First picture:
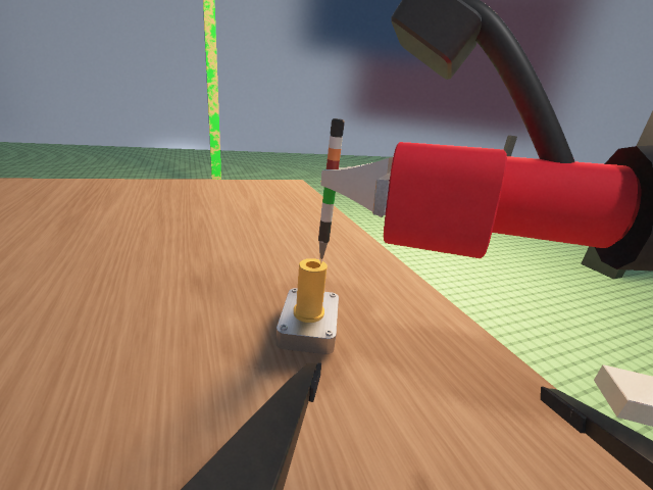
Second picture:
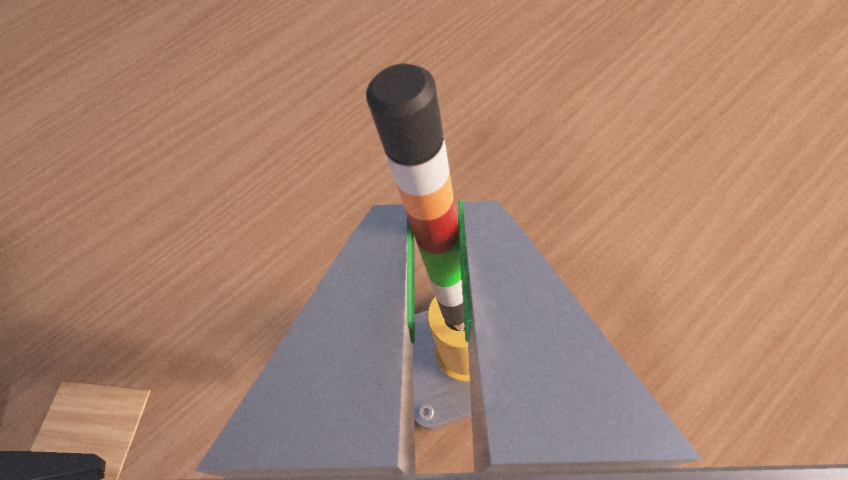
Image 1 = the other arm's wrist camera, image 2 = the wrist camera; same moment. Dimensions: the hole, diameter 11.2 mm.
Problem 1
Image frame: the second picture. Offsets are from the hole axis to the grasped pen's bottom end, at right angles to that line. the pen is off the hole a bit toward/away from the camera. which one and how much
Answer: toward, 6 mm

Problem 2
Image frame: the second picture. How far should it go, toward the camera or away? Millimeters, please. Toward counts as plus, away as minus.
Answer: -6 mm

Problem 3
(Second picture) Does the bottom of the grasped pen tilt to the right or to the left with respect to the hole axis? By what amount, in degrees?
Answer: right, 1 deg

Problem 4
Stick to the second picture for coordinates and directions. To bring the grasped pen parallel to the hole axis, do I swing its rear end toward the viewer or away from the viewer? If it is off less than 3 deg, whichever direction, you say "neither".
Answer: neither
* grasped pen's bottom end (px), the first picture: (320, 264)
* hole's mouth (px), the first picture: (313, 264)
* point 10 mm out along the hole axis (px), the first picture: (314, 253)
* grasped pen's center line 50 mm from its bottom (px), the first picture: (328, 200)
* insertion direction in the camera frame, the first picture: [-0.10, 0.91, 0.41]
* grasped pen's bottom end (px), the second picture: (461, 330)
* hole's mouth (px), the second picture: (459, 314)
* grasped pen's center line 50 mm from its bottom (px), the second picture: (445, 267)
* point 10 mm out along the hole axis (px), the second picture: (457, 303)
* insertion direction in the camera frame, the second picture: [0.13, 0.47, 0.87]
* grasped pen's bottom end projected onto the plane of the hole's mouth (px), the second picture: (461, 332)
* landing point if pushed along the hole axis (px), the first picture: (320, 266)

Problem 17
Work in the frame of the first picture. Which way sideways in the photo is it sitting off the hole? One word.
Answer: right

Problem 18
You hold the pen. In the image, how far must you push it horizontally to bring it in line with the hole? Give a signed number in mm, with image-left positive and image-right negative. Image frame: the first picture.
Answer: +6 mm
